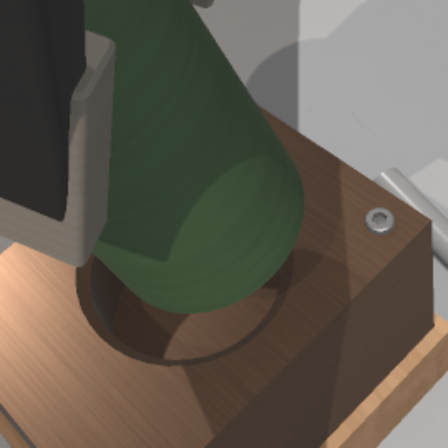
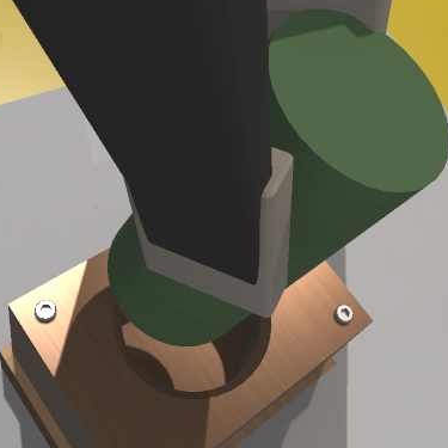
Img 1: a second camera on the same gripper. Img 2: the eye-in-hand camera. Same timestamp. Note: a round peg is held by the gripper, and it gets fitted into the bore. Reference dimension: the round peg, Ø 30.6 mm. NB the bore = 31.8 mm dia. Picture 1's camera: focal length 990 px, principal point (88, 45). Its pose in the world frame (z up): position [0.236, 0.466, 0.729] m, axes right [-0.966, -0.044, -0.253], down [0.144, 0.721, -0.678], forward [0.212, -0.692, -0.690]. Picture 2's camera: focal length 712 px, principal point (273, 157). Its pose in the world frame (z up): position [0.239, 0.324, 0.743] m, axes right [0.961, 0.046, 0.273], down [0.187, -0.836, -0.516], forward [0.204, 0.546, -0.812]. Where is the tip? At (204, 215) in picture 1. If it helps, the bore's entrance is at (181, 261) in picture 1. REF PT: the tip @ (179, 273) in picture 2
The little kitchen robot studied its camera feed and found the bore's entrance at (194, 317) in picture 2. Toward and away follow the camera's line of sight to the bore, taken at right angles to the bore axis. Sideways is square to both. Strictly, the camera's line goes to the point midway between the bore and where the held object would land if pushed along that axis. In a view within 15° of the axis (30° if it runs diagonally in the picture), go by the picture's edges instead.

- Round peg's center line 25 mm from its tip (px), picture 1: (129, 123)
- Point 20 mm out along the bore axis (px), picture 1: (156, 190)
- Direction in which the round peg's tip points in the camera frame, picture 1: [0.47, 0.59, 0.65]
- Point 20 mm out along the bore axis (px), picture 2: (212, 283)
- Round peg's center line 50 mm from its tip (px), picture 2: (306, 151)
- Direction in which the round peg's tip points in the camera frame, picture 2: [-0.49, 0.50, 0.72]
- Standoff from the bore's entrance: 16.3 mm
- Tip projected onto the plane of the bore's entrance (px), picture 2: (167, 301)
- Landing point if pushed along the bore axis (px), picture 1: (221, 272)
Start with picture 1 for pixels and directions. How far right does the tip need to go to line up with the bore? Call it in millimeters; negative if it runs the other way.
-5.6
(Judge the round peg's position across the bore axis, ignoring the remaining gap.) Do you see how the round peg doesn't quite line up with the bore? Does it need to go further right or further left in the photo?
It needs to go further left.
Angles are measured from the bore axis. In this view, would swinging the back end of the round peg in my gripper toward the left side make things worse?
Yes
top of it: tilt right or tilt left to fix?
right
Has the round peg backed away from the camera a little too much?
No
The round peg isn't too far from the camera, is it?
No, it isn't.
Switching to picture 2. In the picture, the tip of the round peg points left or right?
left
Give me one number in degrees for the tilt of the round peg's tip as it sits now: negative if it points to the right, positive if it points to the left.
+12°
